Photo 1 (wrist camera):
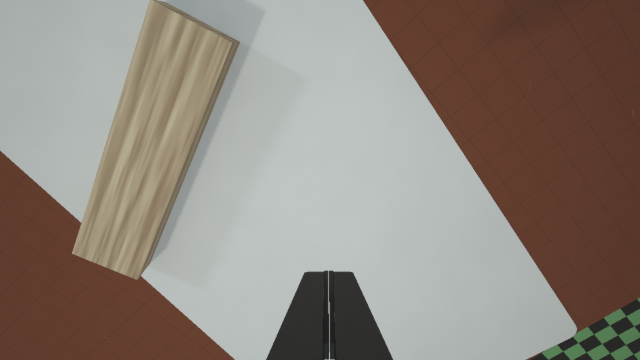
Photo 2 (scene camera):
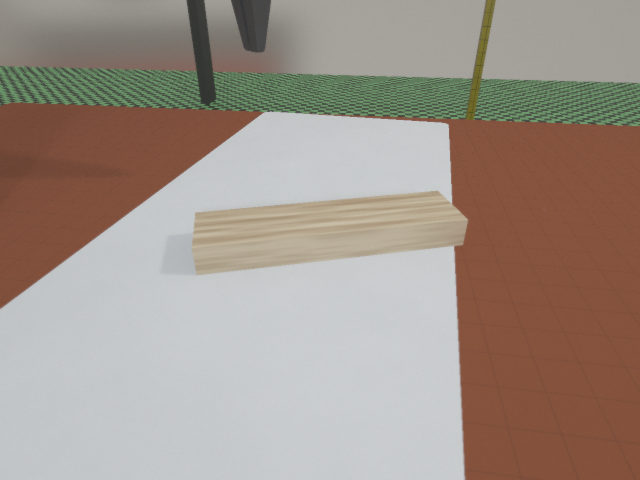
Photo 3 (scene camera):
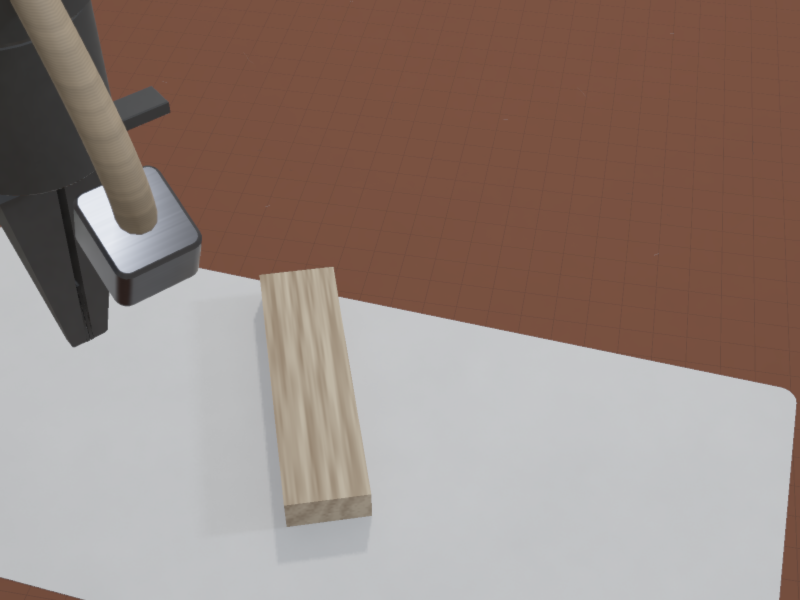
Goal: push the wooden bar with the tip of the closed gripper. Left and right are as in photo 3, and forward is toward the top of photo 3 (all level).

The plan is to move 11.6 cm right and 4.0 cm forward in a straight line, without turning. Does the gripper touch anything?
No.
